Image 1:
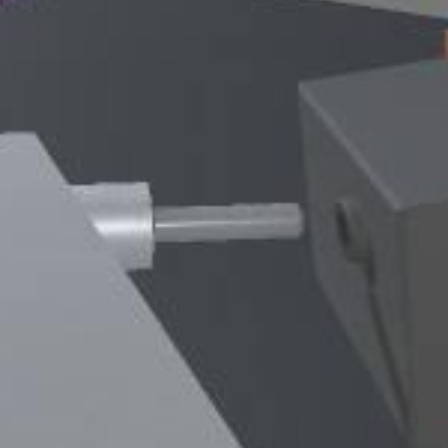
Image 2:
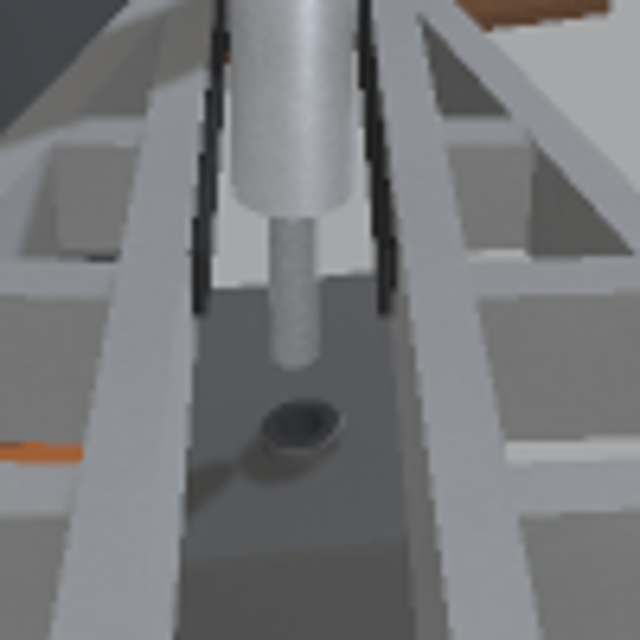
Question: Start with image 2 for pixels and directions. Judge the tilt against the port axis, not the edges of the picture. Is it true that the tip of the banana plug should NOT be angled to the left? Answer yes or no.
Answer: yes
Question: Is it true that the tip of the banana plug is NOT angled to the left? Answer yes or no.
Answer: no
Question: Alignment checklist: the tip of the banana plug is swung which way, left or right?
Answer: left
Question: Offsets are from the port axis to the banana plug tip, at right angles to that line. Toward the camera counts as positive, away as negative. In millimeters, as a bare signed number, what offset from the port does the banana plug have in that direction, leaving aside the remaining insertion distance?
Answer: -4.6
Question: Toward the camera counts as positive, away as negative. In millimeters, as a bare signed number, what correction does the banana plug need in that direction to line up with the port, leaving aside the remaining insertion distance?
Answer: 4.6
